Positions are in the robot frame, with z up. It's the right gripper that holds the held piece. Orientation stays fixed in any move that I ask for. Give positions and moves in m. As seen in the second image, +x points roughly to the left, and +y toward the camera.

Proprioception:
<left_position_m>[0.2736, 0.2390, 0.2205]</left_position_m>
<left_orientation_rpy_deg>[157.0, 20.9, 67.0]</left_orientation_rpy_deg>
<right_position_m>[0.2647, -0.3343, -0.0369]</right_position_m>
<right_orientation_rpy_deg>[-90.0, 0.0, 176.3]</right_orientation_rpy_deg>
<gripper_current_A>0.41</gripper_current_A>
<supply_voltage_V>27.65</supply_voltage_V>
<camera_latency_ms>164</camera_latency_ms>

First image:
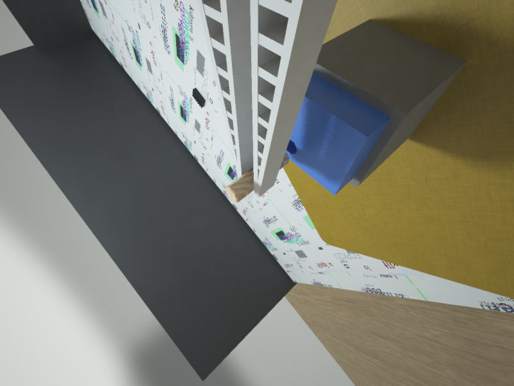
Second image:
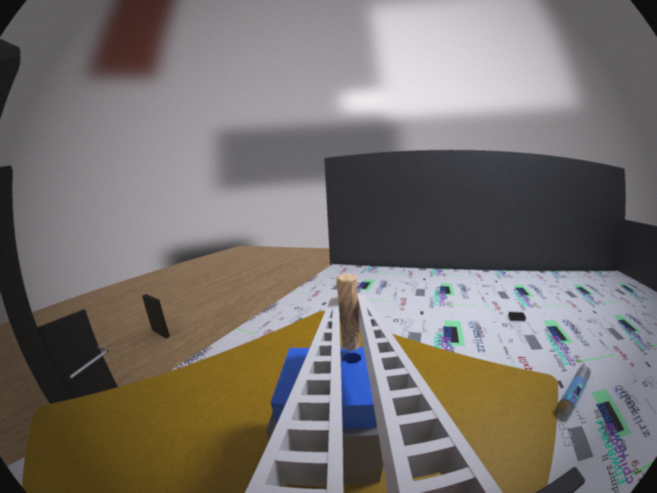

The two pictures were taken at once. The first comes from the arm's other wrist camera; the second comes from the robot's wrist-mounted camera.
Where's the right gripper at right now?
[0.2647, -0.3343, -0.0369]
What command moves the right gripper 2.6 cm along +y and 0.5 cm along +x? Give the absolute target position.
[0.2697, -0.3083, -0.0369]
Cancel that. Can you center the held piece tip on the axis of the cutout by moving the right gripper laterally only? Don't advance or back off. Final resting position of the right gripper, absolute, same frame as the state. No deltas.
[0.2648, -0.3301, -0.0369]
